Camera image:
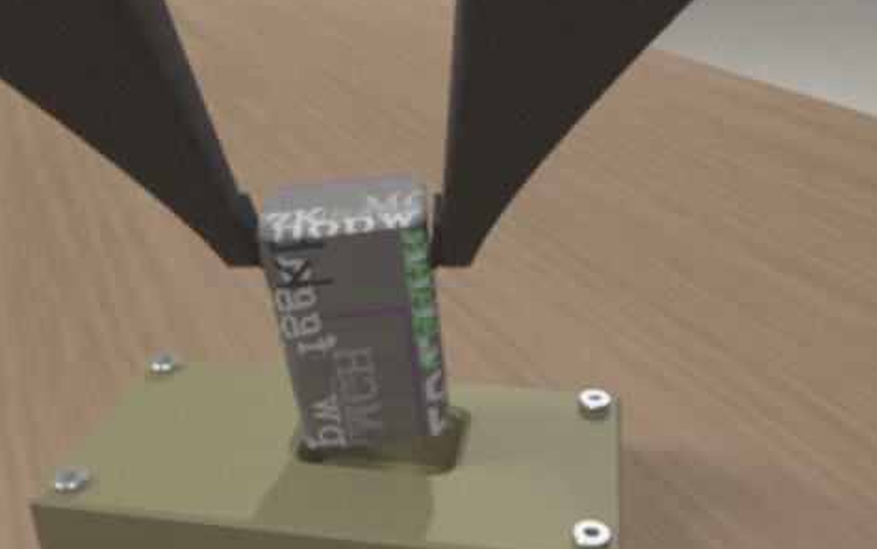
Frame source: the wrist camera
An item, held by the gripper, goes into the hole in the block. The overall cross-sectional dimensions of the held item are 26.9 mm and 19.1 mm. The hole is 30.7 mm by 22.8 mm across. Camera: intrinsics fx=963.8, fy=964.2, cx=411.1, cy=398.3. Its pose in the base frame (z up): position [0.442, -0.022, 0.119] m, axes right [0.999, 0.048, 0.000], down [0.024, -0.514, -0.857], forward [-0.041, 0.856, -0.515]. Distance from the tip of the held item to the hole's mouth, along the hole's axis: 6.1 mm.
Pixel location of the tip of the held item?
(378, 412)
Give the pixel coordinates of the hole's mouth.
(382, 431)
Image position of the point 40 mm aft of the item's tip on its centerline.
(345, 223)
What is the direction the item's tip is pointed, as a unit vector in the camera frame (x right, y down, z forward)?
[0.12, 0.79, 0.60]
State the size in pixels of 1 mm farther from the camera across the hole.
2.8
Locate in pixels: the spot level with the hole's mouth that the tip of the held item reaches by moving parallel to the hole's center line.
(379, 439)
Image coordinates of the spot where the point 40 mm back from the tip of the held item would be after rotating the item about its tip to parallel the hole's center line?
(374, 211)
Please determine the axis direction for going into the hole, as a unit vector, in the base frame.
[0.00, 0.00, -1.00]
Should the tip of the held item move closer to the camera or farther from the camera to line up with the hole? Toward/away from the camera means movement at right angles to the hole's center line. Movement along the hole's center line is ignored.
Farther
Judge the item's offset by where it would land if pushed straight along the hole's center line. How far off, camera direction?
2.8 mm too close to the camera.
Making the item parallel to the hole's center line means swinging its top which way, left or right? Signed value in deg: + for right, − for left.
+7
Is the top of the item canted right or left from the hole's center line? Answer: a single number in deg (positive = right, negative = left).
-7
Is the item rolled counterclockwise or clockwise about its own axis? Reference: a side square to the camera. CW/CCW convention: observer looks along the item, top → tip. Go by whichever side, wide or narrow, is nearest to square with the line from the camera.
Clockwise
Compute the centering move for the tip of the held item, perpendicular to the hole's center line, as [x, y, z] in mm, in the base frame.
[0.3, 2.8, 0.0]
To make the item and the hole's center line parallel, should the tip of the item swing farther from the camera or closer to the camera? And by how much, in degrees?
Closer, 6 degrees
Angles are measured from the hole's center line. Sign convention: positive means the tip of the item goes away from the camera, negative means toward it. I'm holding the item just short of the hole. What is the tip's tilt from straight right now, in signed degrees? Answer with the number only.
6
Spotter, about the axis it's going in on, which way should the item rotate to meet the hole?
Clockwise
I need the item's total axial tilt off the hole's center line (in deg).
9 degrees
